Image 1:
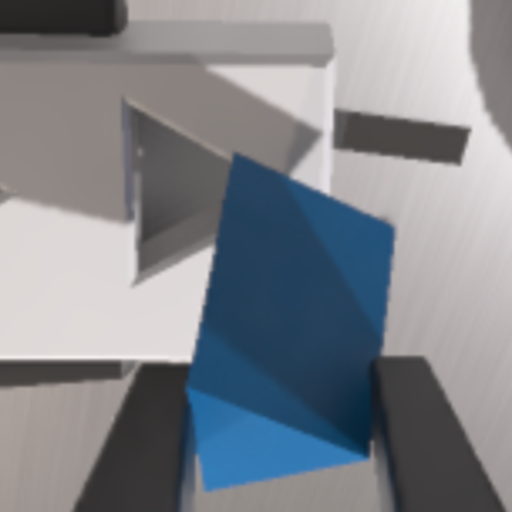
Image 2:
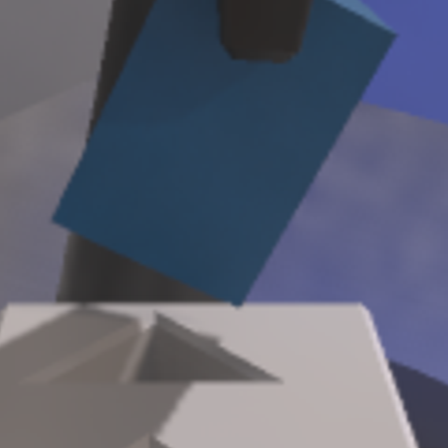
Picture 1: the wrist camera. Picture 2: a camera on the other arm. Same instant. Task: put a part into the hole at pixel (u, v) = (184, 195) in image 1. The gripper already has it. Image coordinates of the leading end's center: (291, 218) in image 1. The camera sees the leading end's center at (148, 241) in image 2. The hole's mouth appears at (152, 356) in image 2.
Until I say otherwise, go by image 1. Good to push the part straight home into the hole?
Not yet. Swing the part's tail end 7° right and 27° towards the camera, pivoting on its leading end. Shift the part 14.0 mm left and 1.2 mm away from the camera. Then slide it straight in.
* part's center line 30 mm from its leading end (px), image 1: (258, 417)
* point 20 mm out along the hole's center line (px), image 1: (177, 259)
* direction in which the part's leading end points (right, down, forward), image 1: [0.13, -0.84, 0.53]
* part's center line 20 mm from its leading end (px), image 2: (228, 86)
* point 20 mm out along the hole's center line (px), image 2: (150, 171)
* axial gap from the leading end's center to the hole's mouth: 8.8 mm
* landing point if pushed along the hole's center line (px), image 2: (149, 315)
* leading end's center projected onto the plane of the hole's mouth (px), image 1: (290, 192)
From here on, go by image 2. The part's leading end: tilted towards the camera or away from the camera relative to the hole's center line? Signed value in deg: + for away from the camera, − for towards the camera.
9
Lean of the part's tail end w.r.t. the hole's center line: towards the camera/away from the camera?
towards
